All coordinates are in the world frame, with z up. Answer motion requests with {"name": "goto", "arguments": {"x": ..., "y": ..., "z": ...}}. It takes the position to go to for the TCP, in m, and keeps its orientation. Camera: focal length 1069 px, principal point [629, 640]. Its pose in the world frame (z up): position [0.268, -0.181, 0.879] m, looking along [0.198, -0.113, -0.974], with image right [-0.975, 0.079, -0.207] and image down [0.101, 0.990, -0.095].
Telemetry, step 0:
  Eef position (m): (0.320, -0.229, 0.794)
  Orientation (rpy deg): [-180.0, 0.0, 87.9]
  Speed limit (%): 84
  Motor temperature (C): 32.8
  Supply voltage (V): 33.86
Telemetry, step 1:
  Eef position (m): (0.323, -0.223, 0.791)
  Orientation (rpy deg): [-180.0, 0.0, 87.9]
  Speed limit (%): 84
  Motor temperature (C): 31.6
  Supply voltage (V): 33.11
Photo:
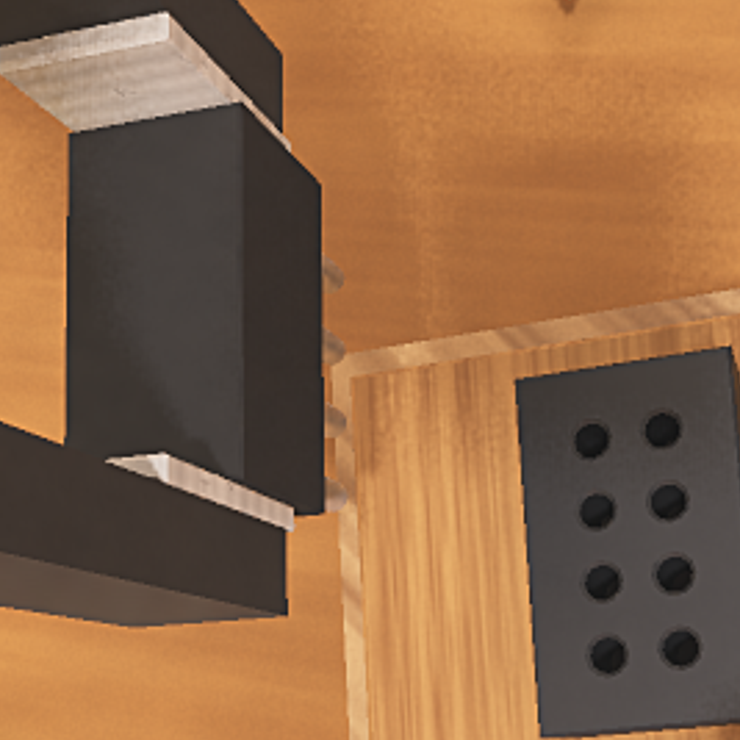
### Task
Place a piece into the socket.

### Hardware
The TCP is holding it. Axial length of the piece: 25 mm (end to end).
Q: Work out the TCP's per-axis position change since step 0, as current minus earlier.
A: (0.003, 0.006, -0.003)
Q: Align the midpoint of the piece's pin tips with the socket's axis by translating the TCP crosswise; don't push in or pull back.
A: {"name": "goto", "arguments": {"x": 0.290, "y": -0.204, "z": 0.791}}
